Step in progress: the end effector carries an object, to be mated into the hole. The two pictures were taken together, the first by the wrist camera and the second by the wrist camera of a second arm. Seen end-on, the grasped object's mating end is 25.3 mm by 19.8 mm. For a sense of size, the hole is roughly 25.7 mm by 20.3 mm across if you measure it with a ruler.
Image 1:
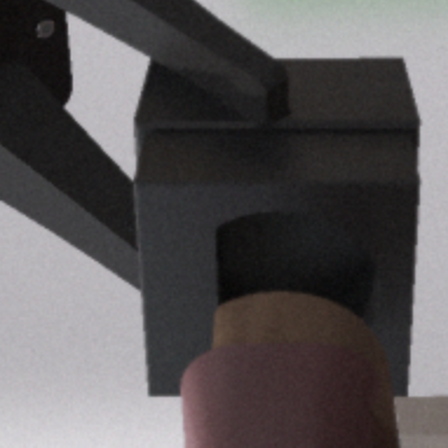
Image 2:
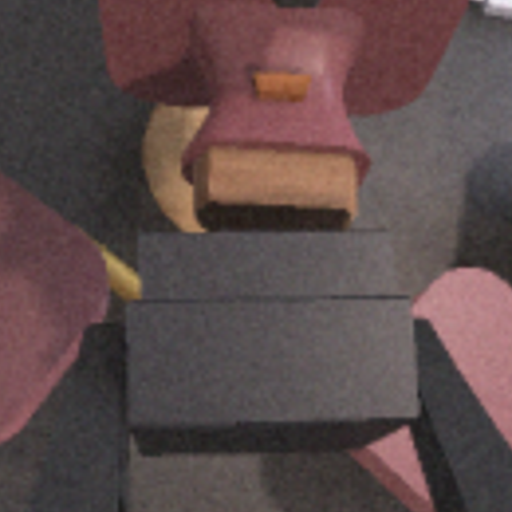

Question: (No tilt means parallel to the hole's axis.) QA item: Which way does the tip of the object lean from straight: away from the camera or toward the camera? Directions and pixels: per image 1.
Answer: The tip leans 4° toward the camera.
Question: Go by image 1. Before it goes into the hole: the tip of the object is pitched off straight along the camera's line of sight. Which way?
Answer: Toward the lens
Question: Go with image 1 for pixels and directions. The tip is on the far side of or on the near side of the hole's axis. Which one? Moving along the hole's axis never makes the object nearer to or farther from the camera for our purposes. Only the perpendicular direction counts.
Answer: far side
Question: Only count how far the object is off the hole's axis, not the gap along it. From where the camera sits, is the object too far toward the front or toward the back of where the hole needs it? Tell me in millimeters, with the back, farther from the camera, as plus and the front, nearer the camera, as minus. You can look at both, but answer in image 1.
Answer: +3.1 mm
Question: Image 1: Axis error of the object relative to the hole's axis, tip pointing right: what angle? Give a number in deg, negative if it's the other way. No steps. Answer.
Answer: 0
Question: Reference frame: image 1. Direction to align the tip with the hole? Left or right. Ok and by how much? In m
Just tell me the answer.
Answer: left, 0.0003 m
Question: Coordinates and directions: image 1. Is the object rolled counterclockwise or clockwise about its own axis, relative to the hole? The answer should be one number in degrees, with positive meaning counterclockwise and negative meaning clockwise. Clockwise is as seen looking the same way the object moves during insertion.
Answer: 0
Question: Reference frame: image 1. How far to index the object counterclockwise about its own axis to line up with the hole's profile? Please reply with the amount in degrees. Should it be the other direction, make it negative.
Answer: 0
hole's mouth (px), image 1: x=277, y=296
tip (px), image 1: x=280, y=367
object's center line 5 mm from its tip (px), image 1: x=280, y=408
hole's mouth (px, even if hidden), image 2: x=256, y=266
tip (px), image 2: x=274, y=220
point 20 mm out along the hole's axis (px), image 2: x=250, y=144
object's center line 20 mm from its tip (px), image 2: x=275, y=104
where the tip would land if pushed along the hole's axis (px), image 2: x=276, y=267
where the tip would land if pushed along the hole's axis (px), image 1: x=279, y=316
